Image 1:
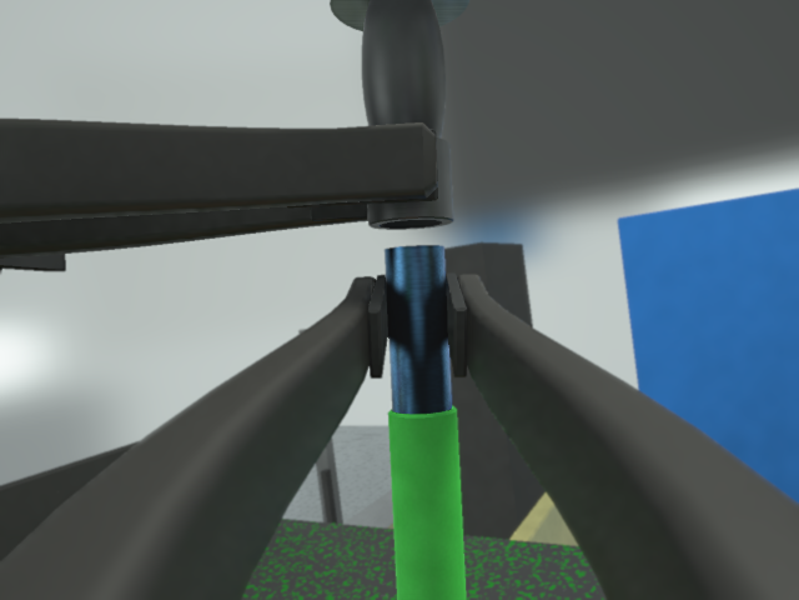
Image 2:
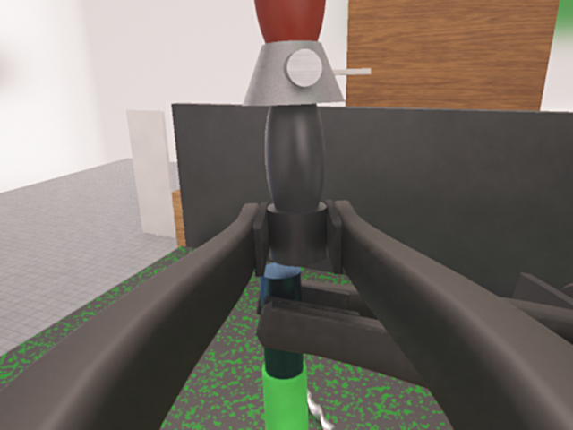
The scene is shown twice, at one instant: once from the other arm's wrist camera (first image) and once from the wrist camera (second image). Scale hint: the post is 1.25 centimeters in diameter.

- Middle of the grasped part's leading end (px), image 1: (411, 224)
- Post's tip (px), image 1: (414, 248)
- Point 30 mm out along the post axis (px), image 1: (406, 103)
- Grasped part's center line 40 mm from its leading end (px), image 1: (400, 22)
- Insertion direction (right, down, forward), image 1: [0.05, 1.00, 0.00]
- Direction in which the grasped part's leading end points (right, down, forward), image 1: [0.05, 1.00, 0.00]
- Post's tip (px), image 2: (279, 270)
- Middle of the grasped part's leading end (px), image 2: (298, 256)
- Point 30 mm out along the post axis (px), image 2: (275, 170)
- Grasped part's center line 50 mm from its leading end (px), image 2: (292, 79)
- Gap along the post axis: 4.2 mm
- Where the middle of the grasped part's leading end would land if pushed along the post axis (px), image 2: (298, 269)
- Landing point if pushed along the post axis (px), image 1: (412, 245)

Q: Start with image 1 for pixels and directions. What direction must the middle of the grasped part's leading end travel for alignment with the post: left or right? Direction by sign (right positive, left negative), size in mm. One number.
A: 0.4

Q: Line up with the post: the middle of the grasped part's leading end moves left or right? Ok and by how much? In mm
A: Right, 0.4 mm
